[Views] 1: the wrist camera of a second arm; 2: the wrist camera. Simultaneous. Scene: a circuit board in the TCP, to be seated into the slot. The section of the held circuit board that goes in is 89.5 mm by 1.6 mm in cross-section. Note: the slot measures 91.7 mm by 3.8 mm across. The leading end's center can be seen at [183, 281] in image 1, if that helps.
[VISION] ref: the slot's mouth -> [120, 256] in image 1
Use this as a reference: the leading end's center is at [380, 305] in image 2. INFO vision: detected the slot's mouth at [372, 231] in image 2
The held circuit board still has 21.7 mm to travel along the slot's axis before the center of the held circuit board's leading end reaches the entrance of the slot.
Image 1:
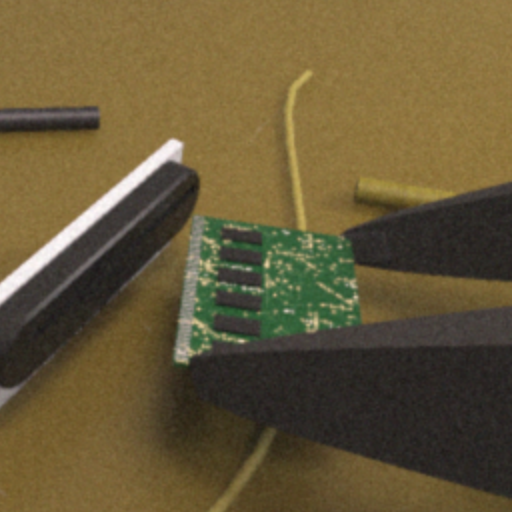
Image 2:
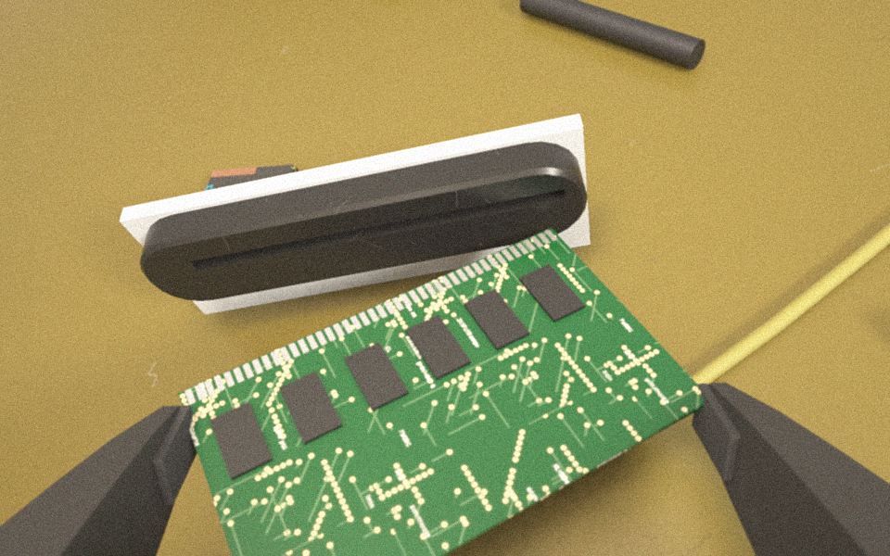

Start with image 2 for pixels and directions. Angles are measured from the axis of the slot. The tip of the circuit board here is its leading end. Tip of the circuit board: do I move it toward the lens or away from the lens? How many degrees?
Toward the lens, 7°
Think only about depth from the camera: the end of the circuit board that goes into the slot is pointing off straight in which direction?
Away from the camera
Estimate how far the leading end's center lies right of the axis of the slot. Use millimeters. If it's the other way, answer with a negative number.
+1.6
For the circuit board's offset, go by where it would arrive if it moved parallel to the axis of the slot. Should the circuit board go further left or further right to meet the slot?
left
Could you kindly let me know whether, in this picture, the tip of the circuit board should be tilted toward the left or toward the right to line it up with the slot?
The tip should be tilted toward the right.
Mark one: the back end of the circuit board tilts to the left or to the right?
right
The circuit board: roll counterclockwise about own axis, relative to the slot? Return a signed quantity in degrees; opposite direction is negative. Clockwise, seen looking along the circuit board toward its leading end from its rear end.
-11
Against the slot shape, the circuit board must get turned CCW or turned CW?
CCW
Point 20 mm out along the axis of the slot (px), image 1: [176, 282]
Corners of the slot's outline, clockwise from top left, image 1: [32, 333], [195, 183], [193, 192], [32, 343]
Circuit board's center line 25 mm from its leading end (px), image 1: [265, 293]
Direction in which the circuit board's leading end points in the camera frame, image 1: [-0.99, -0.15, 0.02]
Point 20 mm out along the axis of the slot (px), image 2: [373, 300]
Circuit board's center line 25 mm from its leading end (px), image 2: [434, 390]
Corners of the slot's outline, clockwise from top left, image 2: [190, 261], [564, 189], [565, 200], [198, 270]
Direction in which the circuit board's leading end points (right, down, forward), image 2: [-0.48, -0.65, 0.59]
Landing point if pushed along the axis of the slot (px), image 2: [379, 230]
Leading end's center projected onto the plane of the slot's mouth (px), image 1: [123, 253]
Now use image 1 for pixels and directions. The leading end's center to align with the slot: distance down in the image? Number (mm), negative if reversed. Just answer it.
+1.2
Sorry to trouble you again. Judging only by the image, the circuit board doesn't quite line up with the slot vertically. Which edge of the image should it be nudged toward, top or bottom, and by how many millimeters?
Bottom, 1.2 mm
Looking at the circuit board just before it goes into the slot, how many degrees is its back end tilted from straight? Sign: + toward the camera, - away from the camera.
-19°
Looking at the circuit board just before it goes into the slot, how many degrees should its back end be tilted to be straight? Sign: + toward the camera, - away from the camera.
+19°
